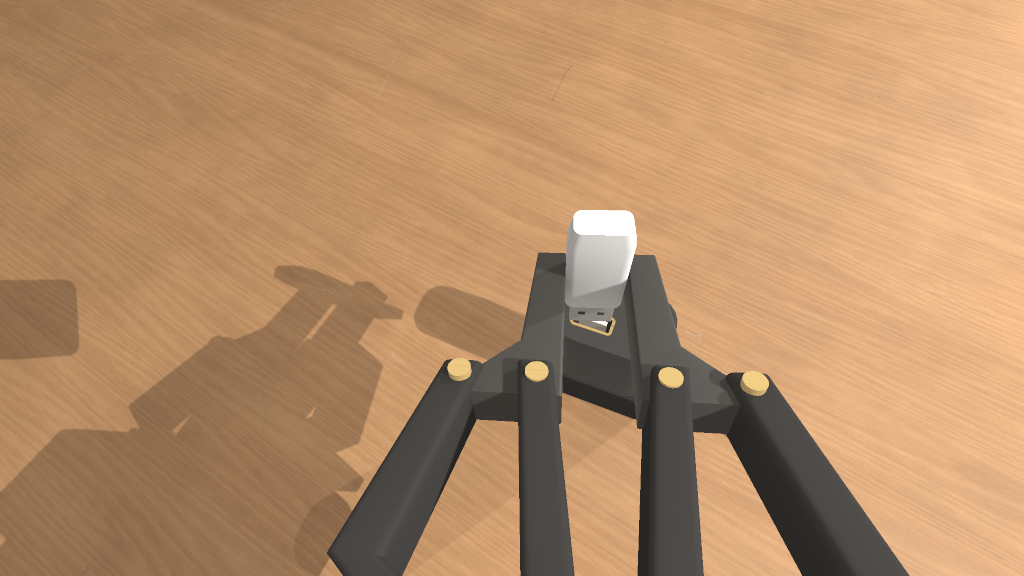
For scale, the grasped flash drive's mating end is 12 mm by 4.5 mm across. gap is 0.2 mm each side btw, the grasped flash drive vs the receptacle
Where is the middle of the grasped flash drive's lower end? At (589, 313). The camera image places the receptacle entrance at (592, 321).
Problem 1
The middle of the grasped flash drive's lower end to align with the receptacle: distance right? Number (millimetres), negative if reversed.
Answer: 1.2
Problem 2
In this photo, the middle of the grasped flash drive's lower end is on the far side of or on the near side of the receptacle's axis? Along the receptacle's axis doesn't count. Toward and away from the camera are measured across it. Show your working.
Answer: Leading end at (589, 313), receptacle at (592, 321)
Gap along the axis ≈ 21.1 mm
Pushed straight in, it lands at (586, 339)
Its miss has a component of 19.4 px to the near side
Scale that way ≈ 2.81 px/mm
Offset = 19.4 / 2.81 = 6.9 mm
Final answer: Near side
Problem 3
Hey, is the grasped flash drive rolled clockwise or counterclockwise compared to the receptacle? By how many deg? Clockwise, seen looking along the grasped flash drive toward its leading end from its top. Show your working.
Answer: Across its leading end, its midline runs from (569, 313) to (610, 314)
Matched to the receptacle, that would run from (570, 307) to (609, 320)
So it's rolled about 18° counterclockwise
Final answer: Counterclockwise, 18°
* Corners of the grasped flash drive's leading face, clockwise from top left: (569, 306), (610, 307), (610, 321), (569, 320)
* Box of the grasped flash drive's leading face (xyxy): [569, 306, 610, 321]
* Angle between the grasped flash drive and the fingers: 69°
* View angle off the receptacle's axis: 23°
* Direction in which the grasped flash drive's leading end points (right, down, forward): [0.08, 0.44, 0.89]
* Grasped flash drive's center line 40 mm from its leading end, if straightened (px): (600, 241)
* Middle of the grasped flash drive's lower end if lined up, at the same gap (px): (597, 293)
